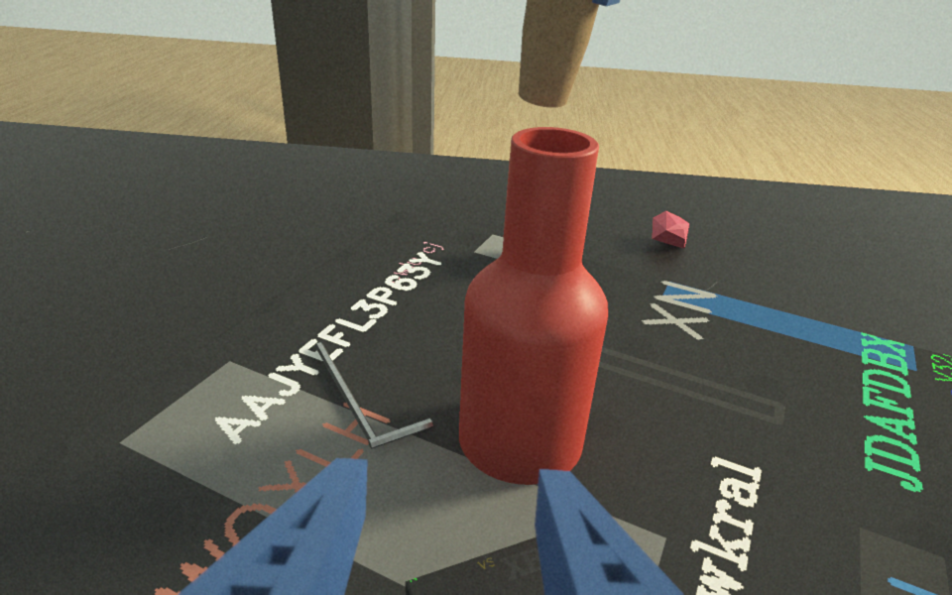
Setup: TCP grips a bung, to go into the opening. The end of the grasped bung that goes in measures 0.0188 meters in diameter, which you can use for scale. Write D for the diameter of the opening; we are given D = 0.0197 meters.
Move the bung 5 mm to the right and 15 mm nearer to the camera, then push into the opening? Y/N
No. Swing the bung's tail end 6° to the left and 4° further from the camera, pivoting on its lower end. Then make that move, and guide it straight in.
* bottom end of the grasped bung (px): (542, 97)
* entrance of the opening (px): (555, 140)
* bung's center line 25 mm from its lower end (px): (561, 8)
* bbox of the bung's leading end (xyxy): [518, 88, 566, 107]
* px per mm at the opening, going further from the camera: 1.2
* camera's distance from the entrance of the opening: 18.8 cm
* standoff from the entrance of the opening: 7 mm
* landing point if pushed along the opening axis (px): (539, 122)
